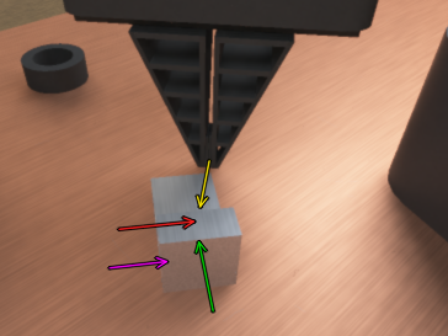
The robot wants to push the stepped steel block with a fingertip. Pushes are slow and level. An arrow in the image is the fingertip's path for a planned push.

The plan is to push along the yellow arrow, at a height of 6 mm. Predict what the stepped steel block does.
It slides along with almost no turn.
